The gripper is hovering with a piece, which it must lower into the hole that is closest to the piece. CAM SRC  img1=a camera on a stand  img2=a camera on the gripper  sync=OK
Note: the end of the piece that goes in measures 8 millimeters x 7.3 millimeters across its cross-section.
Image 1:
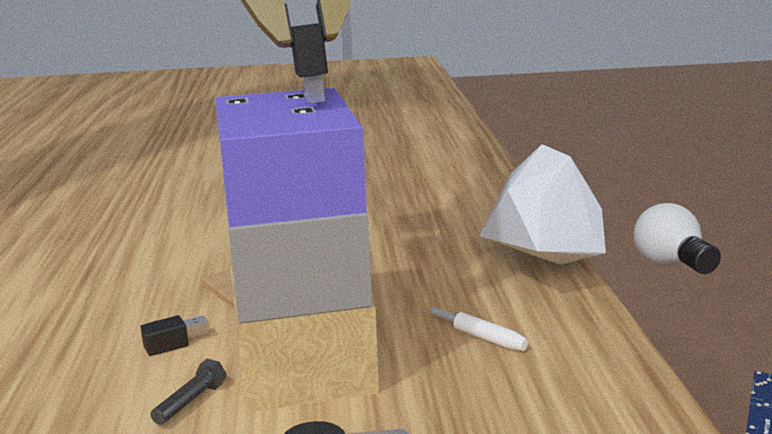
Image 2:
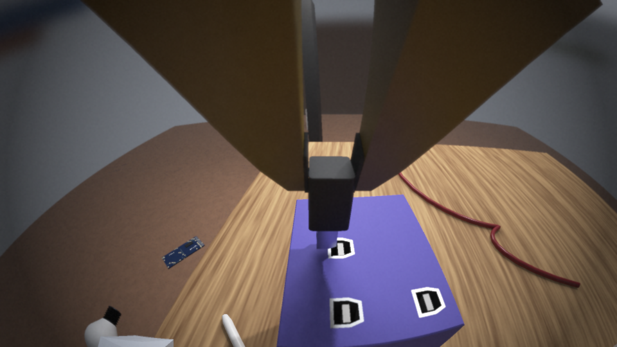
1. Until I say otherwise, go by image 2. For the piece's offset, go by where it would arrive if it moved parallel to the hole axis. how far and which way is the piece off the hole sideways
6 mm left
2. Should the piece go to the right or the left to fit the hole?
It should go to the right.
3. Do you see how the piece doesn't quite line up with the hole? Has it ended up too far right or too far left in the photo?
It's ended up too far left.
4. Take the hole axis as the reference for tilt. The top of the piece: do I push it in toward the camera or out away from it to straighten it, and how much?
Out away from the camera, 3 degrees
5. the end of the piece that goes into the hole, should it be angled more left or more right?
right
